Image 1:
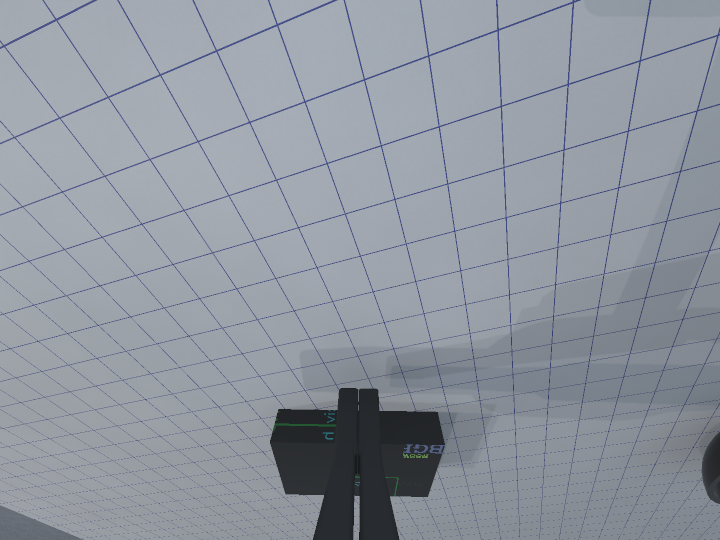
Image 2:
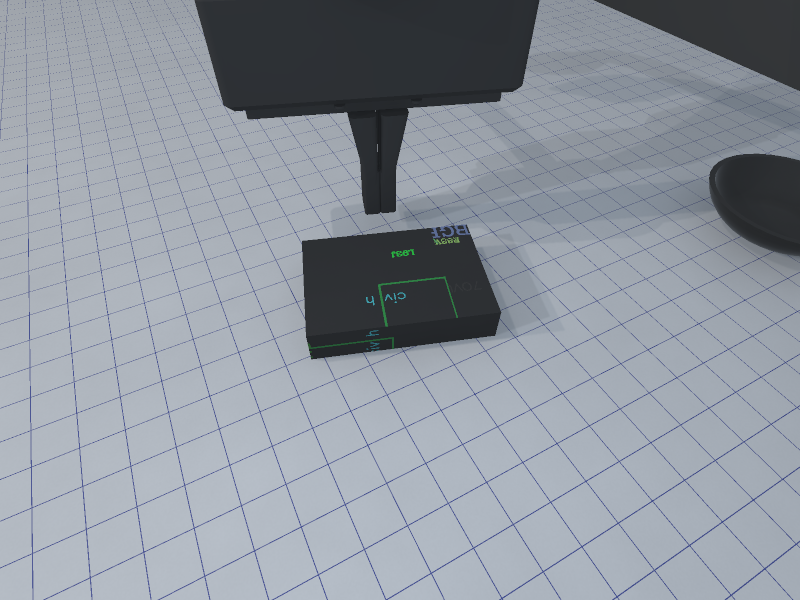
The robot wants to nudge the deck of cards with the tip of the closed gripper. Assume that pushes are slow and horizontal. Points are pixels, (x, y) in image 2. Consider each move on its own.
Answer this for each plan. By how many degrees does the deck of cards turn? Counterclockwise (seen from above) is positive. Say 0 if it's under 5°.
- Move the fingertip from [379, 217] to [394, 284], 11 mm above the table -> 0
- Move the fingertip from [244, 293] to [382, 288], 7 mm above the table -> 0
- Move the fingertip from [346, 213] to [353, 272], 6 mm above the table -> 15
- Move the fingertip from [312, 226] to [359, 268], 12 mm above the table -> 12
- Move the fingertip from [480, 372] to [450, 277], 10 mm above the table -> 33
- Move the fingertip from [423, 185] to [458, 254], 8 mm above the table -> -18
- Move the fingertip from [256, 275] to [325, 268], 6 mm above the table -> -7
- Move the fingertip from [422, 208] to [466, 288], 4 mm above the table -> -38
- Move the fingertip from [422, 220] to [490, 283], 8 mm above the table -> -40
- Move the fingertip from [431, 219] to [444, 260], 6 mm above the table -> -18
